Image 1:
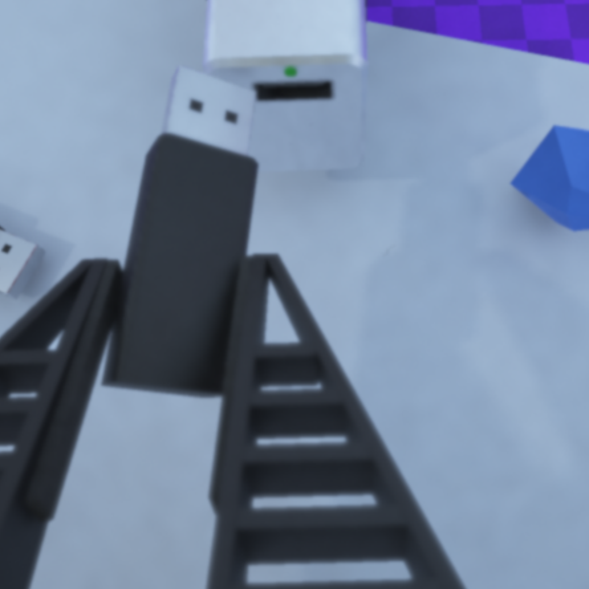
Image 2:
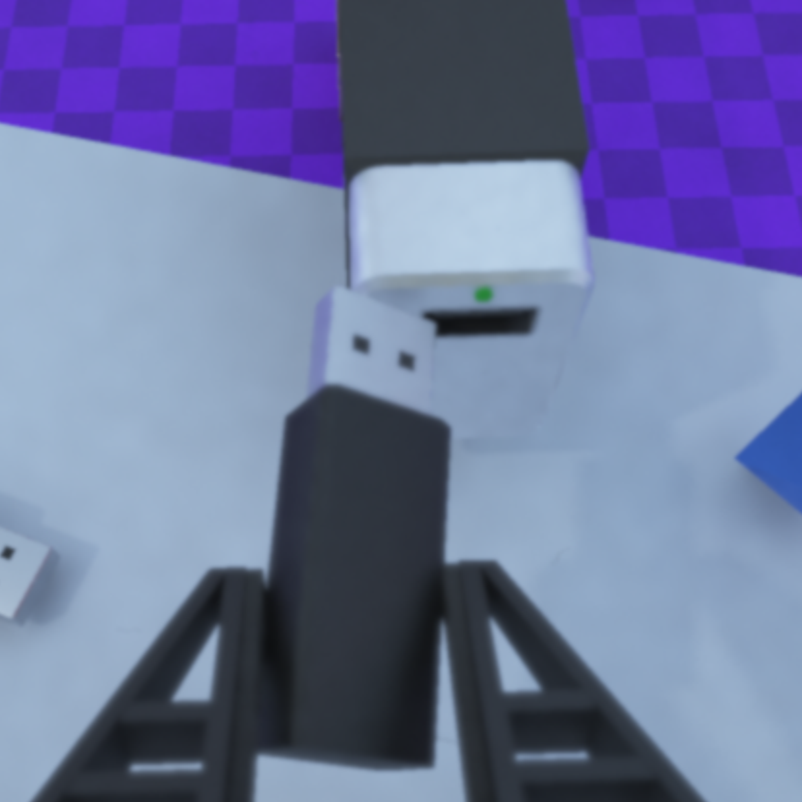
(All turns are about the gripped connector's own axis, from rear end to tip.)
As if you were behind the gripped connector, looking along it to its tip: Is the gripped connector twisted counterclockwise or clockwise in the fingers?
clockwise

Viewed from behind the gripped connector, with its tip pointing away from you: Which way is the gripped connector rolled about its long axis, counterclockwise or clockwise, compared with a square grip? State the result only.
clockwise

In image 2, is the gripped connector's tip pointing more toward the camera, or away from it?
away

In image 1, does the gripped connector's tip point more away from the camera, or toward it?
away

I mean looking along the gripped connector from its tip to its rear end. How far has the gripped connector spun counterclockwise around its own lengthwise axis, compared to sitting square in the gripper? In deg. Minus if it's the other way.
30.3

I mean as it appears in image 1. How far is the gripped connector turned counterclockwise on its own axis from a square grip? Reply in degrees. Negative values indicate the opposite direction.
-30.3
